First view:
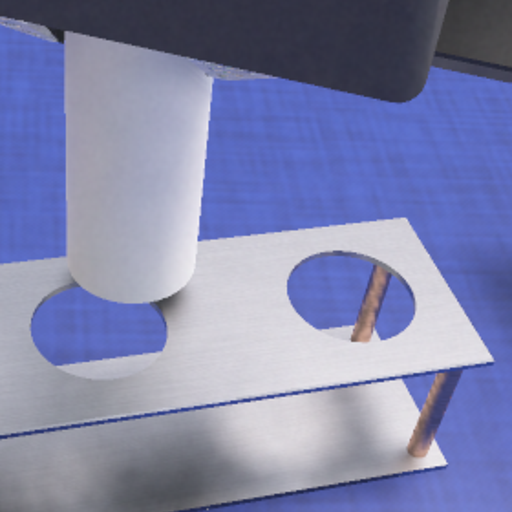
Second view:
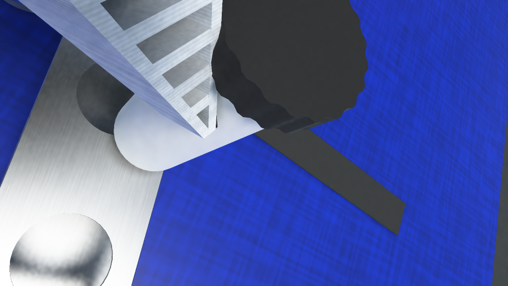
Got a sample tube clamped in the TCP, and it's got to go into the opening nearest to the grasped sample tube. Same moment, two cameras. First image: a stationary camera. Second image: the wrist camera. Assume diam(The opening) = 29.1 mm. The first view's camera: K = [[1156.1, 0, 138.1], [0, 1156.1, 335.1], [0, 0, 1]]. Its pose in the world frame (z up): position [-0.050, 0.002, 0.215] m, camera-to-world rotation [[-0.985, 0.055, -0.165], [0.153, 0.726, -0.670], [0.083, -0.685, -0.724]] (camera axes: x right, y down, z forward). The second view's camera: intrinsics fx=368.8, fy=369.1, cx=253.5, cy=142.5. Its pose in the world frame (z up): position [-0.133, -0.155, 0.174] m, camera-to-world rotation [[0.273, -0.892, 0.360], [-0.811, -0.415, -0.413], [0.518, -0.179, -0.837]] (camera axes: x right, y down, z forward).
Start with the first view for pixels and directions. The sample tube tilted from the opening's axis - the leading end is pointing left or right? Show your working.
Leading end at x=130, y=262
50 mm back along its center line: x=139, y=64
If it were straight, that would be at x=151, y=67
The difference has a component of 12.7 px left
At about 5.33 px/mm, that's 12.7 / 5.33 = 2.4 mm
Its tail end leans asin(2.4 / 50) = 3° that way, so its leading end points right
Answer: right
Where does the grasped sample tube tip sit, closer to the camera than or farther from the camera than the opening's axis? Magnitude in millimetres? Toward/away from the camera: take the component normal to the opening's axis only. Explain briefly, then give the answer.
The first view: leading end at x=130, y=262, opening at x=99, y=327
The second view: leading end at x=153, y=133, opening at x=120, y=96
Let g be the gap along the axis, d the offset away from the first view's camera, and s the offset to the right in the first view
s ≈ 5.4 mm
In the first view it looks 14.8 mm out along the axis: 0.69 g + 0.72 d - 0.01 s = 14.8
In the second view it looks 16.6 mm across the axis (right is positive): 1.0 d - 0.03 s = 16.6
Solving: g = 4.0 mm, d = 16.8 mm
Answer: farther, 16.8 mm
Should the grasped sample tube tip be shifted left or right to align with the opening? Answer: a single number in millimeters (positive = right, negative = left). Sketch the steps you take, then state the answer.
Leading end at x=130, y=262, opening at x=99, y=327
Gap along the axis ≈ 4.0 mm
Pushed straight in, it lands at x=129, y=275
Its miss has a component of 25.1 px right
Scale that way ≈ 4.62 px/mm
Offset = 25.1 / 4.62 = 5.4 mm
Answer: -5.4
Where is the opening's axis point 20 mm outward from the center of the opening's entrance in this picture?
x=105, y=258
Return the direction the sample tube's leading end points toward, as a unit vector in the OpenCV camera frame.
[-0.04, 0.70, 0.71]
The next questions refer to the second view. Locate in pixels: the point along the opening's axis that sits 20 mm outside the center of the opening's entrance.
x=133, y=79
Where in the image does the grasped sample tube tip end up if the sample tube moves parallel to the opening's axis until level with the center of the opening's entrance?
x=150, y=135
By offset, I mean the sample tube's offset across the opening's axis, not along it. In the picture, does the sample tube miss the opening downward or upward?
It misses downward in the picture.
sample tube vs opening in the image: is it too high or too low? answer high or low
low
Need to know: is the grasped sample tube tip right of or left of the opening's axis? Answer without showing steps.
right
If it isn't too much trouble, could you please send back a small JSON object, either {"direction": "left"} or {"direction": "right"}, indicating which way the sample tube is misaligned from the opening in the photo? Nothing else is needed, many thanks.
{"direction": "right"}
